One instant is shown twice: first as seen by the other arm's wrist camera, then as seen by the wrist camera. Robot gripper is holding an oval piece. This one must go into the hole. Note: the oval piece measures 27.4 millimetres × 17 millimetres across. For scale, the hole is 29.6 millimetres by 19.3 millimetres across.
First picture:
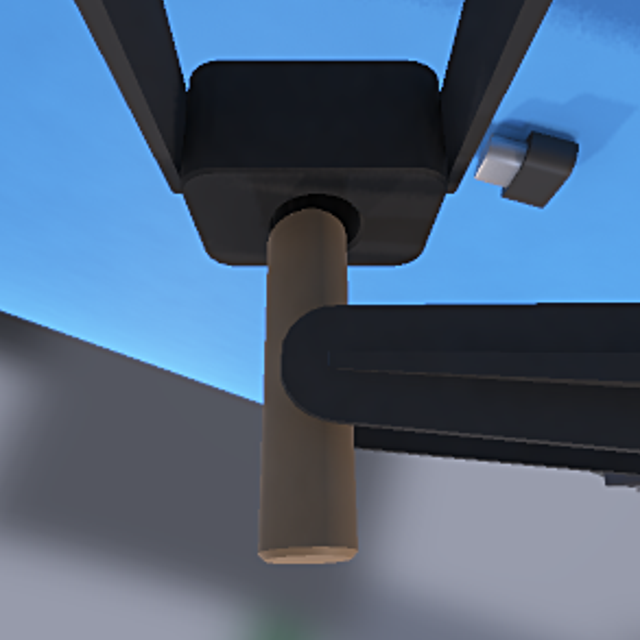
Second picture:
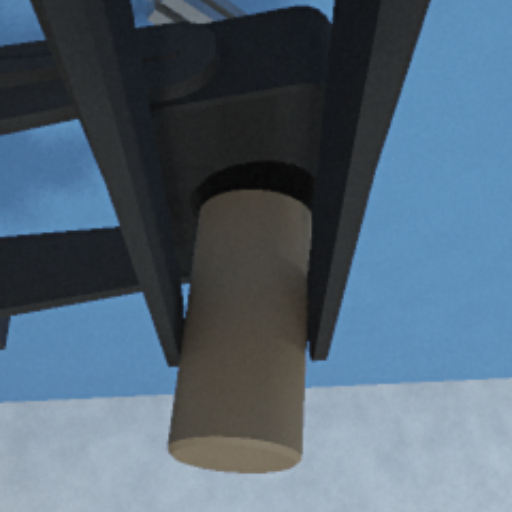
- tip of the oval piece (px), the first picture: (306, 240)
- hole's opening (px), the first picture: (317, 229)
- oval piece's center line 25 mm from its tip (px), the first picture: (306, 345)
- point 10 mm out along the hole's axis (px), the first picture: (317, 270)
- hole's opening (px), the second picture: (254, 198)
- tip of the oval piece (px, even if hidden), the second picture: (255, 214)
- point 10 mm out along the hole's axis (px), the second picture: (255, 229)
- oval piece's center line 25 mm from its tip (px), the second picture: (248, 297)
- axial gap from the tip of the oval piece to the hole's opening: 2.7 mm
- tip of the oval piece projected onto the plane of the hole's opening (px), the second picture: (255, 205)
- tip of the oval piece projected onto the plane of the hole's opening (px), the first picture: (306, 229)

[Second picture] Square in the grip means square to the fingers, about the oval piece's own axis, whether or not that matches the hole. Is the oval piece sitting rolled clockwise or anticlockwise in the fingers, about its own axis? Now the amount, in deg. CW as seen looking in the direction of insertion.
1 degree clockwise

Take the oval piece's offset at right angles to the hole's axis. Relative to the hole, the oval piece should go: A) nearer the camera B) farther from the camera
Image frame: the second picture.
A

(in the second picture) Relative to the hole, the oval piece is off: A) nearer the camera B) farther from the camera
B

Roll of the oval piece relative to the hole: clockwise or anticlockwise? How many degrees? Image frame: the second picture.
8 degrees clockwise

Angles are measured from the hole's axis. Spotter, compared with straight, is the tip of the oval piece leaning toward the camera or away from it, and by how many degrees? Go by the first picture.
Away from the camera, 6°

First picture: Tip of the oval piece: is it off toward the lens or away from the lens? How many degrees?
Away from the lens, 6°

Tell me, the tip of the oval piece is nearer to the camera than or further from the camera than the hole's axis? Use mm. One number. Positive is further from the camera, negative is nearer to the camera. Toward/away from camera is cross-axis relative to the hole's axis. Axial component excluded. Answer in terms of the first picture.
0.0
